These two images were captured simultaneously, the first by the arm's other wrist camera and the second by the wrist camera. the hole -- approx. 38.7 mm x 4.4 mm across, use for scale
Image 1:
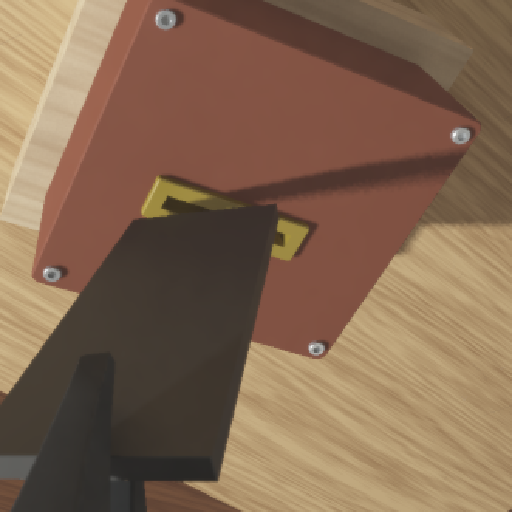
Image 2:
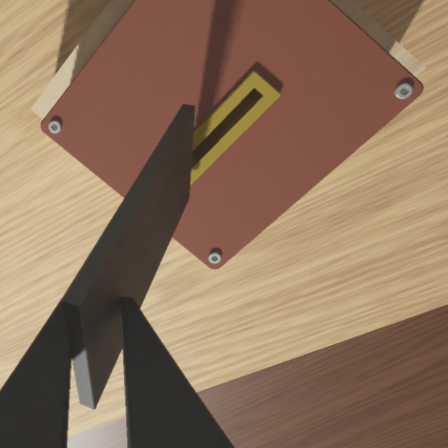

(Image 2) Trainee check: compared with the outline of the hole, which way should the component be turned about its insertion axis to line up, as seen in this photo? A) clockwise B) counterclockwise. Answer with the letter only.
A
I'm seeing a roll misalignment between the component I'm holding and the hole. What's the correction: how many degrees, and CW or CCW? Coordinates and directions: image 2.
37.4° CW
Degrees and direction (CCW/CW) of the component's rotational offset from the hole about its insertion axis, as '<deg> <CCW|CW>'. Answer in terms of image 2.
37.4 CCW
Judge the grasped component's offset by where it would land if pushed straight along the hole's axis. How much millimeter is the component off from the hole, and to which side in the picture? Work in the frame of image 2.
12 mm to the left
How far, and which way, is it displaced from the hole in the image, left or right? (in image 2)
12 mm left
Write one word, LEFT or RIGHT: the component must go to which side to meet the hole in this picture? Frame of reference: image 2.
RIGHT
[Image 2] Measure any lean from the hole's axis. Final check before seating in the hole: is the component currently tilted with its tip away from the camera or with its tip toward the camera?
It is tilted with its tip 13.1° toward the camera.
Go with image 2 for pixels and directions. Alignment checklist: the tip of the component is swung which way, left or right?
right
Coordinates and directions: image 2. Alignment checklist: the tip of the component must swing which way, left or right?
left
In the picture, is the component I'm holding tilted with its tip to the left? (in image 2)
No
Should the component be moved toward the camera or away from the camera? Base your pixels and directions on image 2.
toward the camera
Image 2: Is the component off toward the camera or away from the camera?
away from the camera
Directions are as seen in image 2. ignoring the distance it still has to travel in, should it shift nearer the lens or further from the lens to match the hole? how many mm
nearer the lens, 3 mm
